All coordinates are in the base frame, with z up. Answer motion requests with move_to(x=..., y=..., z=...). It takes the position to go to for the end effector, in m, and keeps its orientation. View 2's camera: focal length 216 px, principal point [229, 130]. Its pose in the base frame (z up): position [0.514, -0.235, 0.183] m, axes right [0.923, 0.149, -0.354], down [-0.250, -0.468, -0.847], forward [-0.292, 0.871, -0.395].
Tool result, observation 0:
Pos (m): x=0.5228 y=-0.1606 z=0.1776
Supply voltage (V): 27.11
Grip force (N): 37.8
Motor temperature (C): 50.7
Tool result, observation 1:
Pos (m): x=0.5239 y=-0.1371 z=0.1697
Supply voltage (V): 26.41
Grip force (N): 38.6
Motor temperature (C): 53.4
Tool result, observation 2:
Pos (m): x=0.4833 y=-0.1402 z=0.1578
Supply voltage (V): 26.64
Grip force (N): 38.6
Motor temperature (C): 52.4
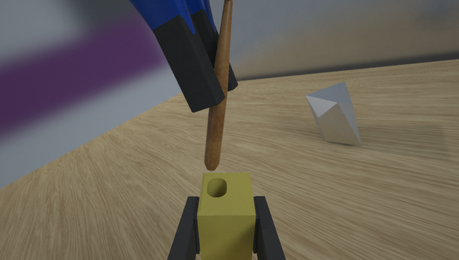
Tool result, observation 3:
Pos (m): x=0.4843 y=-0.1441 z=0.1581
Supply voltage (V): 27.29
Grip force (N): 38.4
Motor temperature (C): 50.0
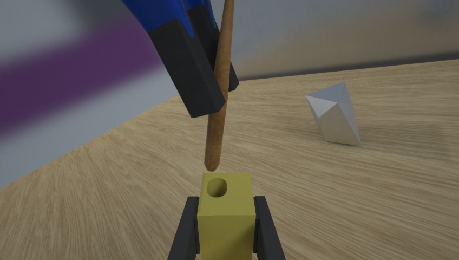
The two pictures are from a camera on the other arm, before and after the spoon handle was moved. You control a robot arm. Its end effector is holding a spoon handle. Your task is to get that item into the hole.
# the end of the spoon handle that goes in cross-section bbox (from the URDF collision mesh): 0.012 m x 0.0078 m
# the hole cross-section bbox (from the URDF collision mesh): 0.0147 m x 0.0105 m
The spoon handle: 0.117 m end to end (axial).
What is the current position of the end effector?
x=0.4843 y=-0.1441 z=0.1581
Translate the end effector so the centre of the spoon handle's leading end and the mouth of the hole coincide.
move_to(x=0.4831, y=-0.1458, z=0.1463)
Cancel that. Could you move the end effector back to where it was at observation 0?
move_to(x=0.5228, y=-0.1606, z=0.1776)
